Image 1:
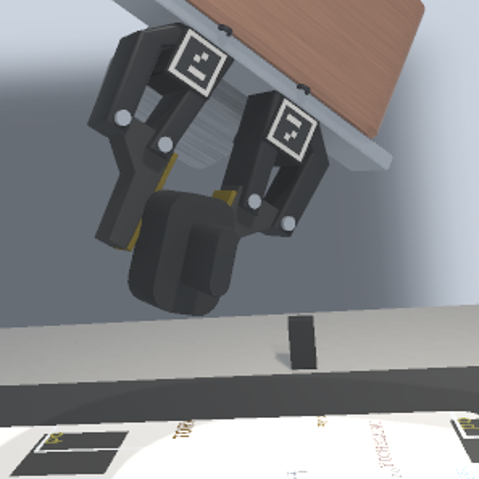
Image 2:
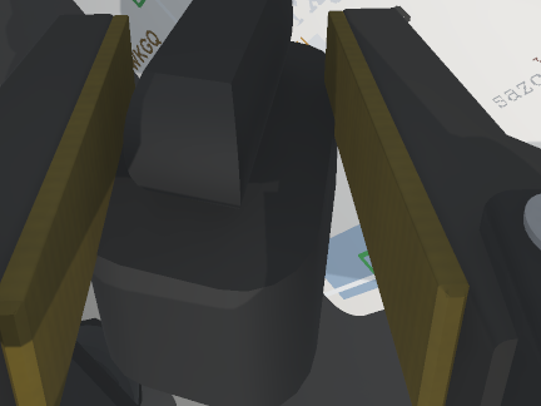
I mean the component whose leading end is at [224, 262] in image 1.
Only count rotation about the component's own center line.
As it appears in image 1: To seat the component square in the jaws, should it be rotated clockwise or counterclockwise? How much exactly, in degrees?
clockwise, 17 degrees

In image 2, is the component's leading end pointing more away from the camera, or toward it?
away

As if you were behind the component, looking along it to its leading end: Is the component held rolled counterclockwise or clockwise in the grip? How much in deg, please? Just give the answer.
clockwise, 17 degrees

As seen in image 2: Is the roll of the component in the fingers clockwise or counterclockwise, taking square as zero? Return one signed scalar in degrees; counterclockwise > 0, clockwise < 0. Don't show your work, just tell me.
-17

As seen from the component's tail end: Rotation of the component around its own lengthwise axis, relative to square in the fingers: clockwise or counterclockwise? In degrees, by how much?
clockwise, 17 degrees
